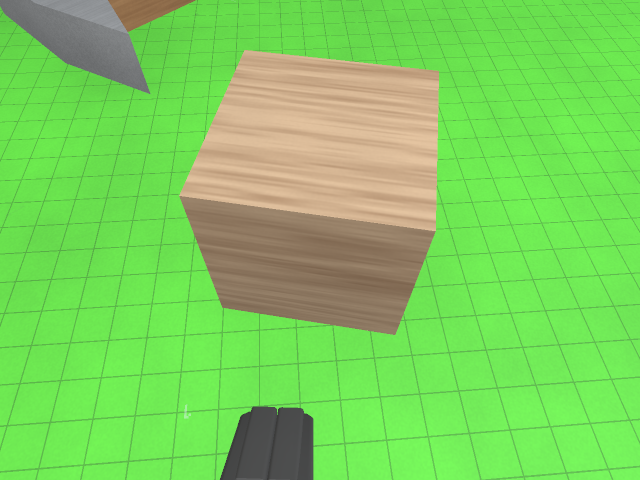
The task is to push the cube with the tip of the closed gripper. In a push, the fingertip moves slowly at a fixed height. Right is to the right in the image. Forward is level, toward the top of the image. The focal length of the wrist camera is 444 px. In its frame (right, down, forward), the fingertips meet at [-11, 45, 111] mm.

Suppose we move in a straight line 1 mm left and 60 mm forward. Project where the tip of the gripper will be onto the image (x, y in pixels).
[283, 226]

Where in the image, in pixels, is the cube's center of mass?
[322, 197]

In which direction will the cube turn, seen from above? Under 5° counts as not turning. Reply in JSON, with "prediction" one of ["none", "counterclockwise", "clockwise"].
{"prediction": "clockwise"}
